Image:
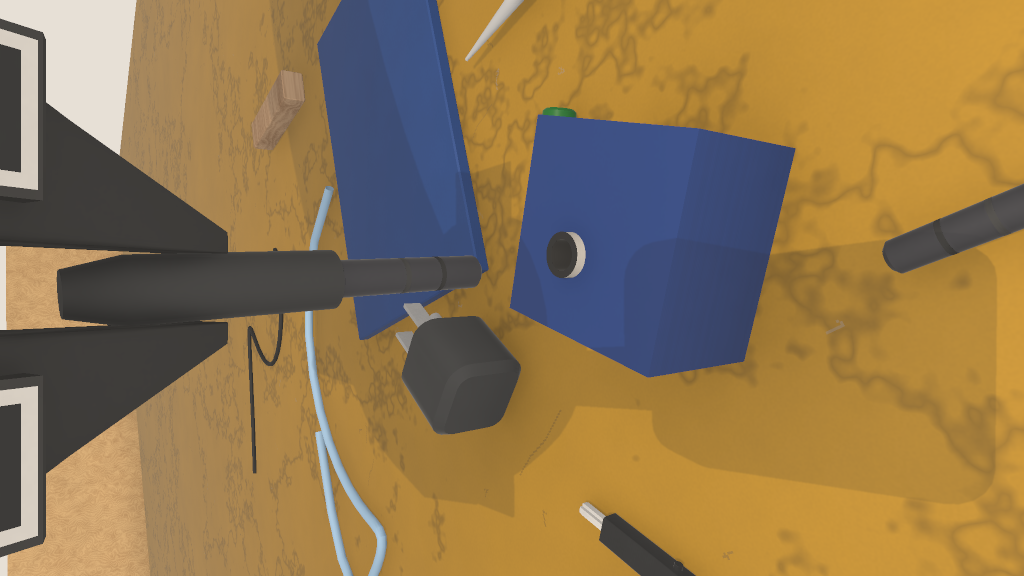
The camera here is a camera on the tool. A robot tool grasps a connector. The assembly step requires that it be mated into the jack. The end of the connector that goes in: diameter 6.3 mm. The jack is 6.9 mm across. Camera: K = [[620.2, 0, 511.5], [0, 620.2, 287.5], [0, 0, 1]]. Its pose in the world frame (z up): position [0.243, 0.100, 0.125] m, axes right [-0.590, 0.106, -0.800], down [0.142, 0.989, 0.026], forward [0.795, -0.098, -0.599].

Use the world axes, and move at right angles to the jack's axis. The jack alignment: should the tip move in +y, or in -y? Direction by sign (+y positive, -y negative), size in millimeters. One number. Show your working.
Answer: Move down in the image ≈ -3.4 mm, along [0.17, 0.98, 0.00]
Move away from the camera ≈ -0.1 mm, along [0.98, -0.17, 0.00]
y: -3.4 × 0.98 + -0.1 × -0.17 = -3.3 mm
So: -3.3

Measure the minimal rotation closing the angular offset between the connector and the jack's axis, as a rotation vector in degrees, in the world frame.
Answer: [3, 4, 0]

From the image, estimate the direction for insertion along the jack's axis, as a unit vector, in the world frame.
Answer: [0.00, 0.00, -1.00]

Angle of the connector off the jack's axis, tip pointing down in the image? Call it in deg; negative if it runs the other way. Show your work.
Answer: Tip at [475, 271]
50 mm back along its center line: [200, 286]
If it were straight, that would be at [193, 275]
The difference has a component of 11.1 px down in the image
At about 6.83 px/mm, that's 11.1 / 6.83 = 1.6 mm
Its tail end leans asin(1.6 / 50) = 2° that way, so its tip points up in the image
So: -2

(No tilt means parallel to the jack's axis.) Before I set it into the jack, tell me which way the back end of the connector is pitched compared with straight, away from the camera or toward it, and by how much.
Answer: Toward the camera by 4°

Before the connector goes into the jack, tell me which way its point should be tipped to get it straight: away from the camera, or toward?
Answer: Toward

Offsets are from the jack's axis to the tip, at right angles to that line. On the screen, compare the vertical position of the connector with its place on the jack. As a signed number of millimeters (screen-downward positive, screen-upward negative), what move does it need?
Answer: -3.4 mm

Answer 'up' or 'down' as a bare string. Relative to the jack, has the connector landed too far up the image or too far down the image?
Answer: down
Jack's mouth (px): [561, 254]
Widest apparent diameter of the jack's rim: 32 px
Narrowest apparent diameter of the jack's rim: 21 px
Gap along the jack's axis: 22.5 mm
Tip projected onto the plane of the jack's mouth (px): [561, 270]
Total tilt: 5°
